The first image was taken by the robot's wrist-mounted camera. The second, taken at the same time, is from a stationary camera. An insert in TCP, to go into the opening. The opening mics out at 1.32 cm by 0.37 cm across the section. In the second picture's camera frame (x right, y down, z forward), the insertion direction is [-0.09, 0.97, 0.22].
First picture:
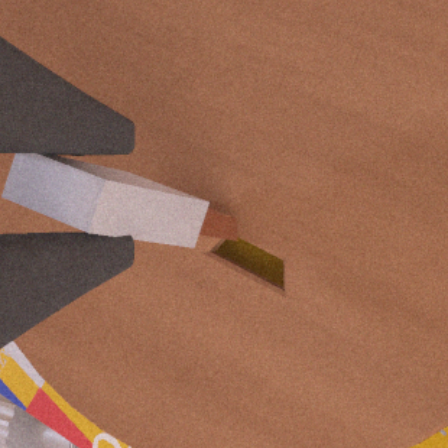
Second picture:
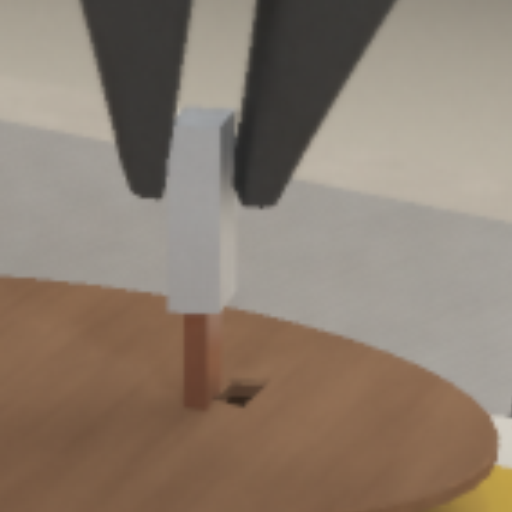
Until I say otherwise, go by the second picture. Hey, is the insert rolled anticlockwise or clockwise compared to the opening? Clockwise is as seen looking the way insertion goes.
Anticlockwise
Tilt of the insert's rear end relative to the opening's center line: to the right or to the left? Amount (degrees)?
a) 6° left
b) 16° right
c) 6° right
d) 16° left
a
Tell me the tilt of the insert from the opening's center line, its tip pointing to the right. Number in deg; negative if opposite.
+6
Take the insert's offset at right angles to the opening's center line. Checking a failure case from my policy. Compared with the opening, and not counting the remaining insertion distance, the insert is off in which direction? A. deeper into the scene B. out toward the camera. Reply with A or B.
B
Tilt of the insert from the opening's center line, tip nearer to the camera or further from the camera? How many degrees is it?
Nearer, 1°
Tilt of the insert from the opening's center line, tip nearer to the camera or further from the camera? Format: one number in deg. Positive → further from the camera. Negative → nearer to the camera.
-1
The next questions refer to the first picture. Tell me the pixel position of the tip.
(207, 218)
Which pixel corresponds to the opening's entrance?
(248, 258)
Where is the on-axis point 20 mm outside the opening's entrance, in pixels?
(161, 262)
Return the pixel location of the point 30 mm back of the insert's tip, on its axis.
(74, 192)
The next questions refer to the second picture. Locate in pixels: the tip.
(201, 399)
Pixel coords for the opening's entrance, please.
(238, 390)
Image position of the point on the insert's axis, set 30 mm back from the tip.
(201, 150)
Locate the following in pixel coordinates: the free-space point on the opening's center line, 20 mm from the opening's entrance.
(254, 228)
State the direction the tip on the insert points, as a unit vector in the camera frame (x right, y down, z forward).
[0.01, 0.98, 0.20]
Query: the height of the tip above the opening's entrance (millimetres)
0.3 mm
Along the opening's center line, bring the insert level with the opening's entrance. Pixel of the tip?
(201, 402)
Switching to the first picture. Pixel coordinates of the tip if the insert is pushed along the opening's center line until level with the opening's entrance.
(209, 218)
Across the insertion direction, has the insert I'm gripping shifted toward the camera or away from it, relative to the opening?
It has shifted away from the camera.
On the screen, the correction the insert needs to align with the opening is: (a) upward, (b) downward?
(b) downward
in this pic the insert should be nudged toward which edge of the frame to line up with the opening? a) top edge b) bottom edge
b
